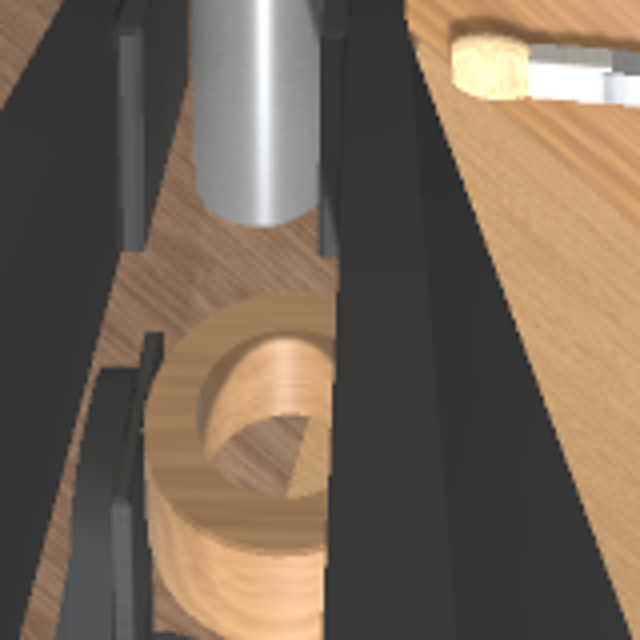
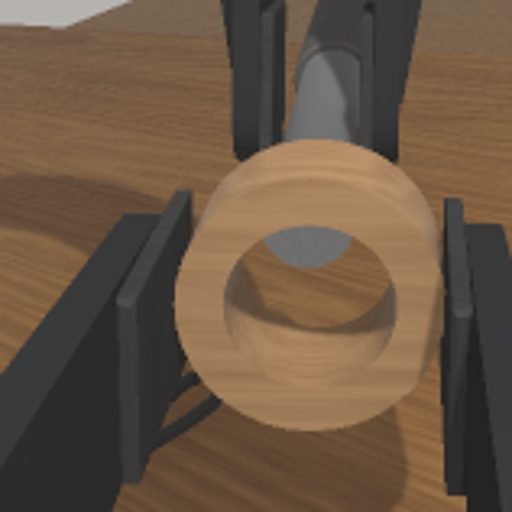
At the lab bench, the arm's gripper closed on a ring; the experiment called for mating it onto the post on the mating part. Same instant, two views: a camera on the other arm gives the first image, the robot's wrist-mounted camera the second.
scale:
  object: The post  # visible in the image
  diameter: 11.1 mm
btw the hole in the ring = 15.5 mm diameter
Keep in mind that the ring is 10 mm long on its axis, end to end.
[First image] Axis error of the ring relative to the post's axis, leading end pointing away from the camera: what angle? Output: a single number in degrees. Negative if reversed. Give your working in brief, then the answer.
Leading end at x=288, y=407
10 mm back along its center line: x=287, y=495
If it were straight, that would be at x=287, y=495
The difference has a component of 0.0 px nearer to the camera
At about 11.35 px/mm, that's 0.0 / 11.35 = 0.0 mm
Its rear end leans asin(0.0 / 10) = 0° that way
=> 0

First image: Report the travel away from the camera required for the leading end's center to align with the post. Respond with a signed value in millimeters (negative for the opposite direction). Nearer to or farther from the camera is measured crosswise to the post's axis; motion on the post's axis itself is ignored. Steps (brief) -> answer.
The first image: leading end at x=288, y=407, post at x=262, y=175
The second image: leading end at x=318, y=254, post at x=307, y=223
Let g be the gap along the axis, d the offset away from the first image's camera, and s the offset to the right in the first image
s ≈ 2.1 mm
In the first image it looks 17.8 mm out along the axis: 0.74 g - 0.67 d + 0.01 s = 17.8
In the second image it looks 2.7 mm out along the axis: 0.43 g + 0.9 d - 0.08 s = 2.7
Solving: g = 18.8 mm, d = -5.8 mm
=> 5.8
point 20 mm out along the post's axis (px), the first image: x=263, y=359
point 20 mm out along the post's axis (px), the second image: x=290, y=312
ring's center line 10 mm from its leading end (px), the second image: x=310, y=307
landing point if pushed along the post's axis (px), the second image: x=329, y=179
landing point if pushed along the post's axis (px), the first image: x=288, y=227
